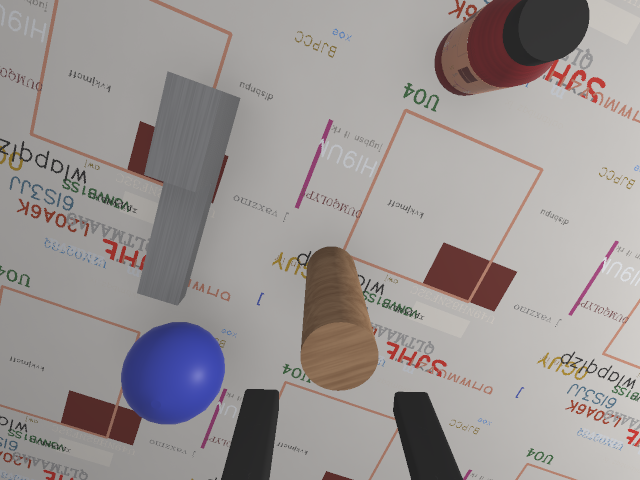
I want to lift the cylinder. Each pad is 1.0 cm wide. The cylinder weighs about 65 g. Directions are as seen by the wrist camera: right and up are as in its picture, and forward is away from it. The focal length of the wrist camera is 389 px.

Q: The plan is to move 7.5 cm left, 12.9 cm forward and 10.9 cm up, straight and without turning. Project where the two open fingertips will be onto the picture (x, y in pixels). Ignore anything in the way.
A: (193, 175) and (256, 177)

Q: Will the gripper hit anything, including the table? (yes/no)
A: yes

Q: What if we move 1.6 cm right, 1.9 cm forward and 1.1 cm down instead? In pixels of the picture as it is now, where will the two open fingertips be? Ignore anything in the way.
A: (319, 407) and (420, 409)

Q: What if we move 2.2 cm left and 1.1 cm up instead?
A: (223, 373) and (338, 375)

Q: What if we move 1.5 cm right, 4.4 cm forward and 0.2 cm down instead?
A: (317, 368) and (406, 370)

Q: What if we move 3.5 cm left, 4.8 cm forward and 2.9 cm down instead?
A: (220, 418) and (308, 419)
